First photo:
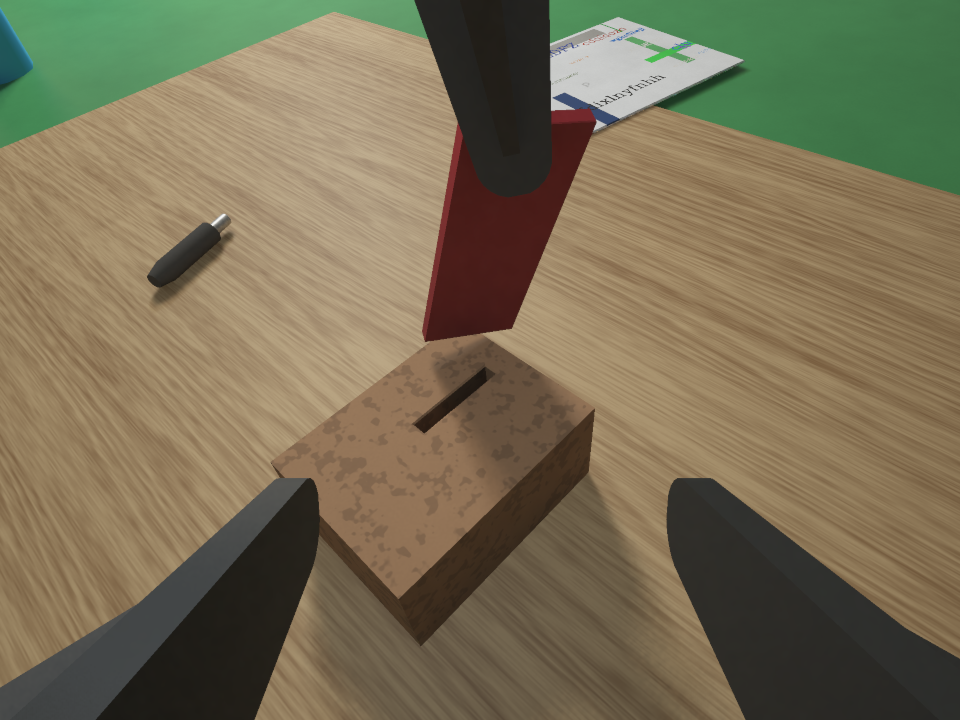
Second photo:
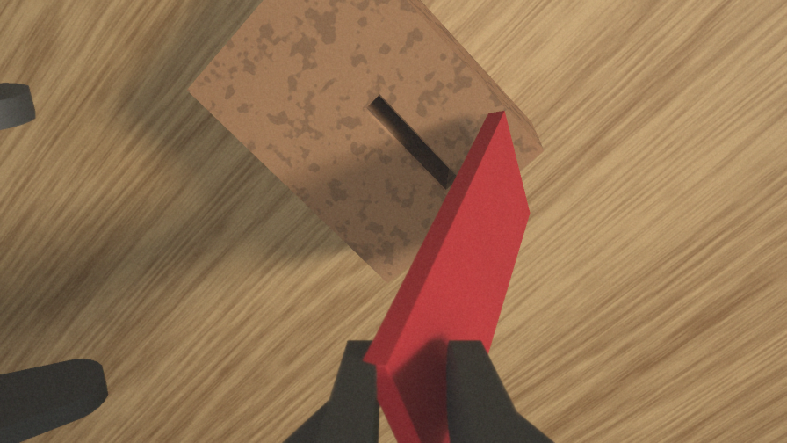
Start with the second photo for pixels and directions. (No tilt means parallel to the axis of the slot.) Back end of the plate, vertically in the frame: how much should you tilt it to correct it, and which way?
14°, up
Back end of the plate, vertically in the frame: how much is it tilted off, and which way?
14°, down
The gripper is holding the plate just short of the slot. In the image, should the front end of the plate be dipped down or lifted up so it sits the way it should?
down
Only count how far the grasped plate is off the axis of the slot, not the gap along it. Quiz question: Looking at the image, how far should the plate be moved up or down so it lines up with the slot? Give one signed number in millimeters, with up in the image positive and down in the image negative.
+3.4 mm
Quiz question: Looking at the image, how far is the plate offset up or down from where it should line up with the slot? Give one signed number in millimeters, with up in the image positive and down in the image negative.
-3.4 mm
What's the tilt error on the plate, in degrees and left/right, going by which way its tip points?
13° right
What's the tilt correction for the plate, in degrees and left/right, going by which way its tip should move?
13° left
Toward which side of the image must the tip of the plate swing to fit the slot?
Left
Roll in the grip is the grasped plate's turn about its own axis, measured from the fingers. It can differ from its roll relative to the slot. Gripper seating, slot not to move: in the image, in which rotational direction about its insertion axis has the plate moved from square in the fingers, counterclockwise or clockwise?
Counterclockwise
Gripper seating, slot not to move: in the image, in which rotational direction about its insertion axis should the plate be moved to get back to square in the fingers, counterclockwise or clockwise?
Clockwise
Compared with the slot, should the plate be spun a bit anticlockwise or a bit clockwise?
anticlockwise
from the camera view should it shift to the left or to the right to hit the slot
to the left
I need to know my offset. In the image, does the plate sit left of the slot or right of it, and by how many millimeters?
Right of it, 22.1 mm
